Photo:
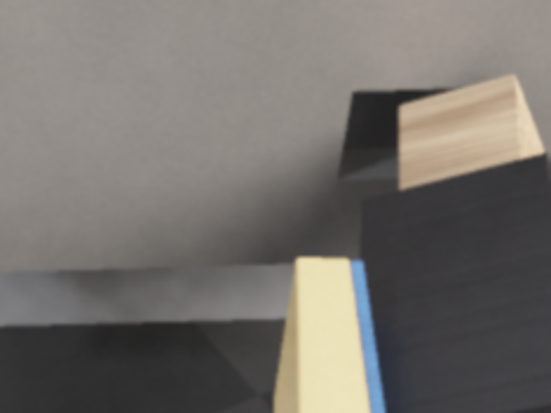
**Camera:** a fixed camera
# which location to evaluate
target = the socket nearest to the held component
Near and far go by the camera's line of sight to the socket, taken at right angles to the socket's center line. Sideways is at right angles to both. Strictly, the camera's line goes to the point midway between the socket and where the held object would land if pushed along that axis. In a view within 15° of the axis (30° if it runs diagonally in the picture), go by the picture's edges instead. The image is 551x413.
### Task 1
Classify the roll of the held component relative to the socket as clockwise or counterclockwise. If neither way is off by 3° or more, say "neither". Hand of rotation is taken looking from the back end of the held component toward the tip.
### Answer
counterclockwise
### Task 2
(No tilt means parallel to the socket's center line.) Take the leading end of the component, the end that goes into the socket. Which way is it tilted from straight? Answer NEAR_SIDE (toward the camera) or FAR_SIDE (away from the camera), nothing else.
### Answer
FAR_SIDE
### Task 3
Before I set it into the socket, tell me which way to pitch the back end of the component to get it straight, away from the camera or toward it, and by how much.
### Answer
Away from the camera by 9.9°
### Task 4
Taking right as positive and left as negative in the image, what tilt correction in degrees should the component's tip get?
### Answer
-8.9°
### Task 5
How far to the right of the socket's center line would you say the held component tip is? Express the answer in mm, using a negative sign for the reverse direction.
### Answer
8.1
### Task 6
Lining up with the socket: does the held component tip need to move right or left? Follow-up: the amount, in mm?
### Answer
8.1 mm left
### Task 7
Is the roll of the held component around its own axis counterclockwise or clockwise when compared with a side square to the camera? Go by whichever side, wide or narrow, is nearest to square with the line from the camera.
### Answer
counterclockwise
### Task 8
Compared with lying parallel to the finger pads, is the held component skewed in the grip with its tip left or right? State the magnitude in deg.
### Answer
7.1° right
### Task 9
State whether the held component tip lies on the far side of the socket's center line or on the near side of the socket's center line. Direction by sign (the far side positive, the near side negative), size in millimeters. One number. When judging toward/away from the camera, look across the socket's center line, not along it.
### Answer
-0.6
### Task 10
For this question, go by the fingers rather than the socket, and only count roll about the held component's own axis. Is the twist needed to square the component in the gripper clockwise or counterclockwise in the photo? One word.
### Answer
clockwise
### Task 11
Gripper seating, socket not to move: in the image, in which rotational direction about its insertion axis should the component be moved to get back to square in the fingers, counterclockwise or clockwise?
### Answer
Clockwise
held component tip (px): [474, 132]
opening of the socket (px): [404, 134]
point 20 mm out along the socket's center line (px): [437, 244]
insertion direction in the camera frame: [0.01, -0.69, 0.73]
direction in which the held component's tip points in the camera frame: [0.23, -0.60, 0.77]
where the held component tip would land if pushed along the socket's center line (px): [467, 111]
